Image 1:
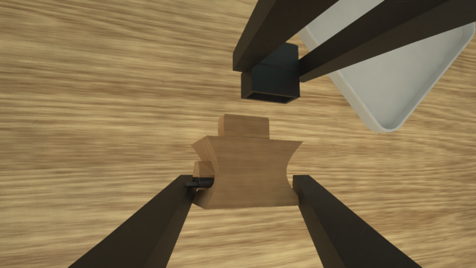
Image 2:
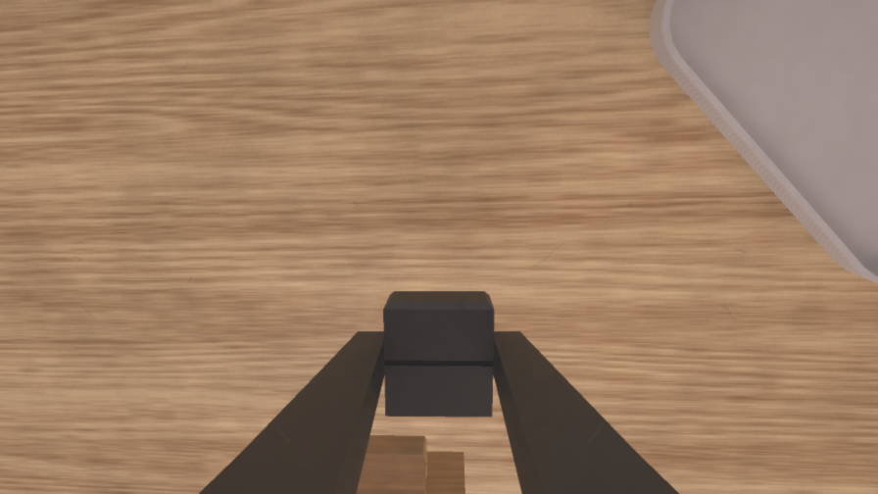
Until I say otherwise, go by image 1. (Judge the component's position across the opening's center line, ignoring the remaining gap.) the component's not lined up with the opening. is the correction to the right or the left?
to the right
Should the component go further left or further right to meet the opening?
right
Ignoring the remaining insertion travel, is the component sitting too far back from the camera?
No.
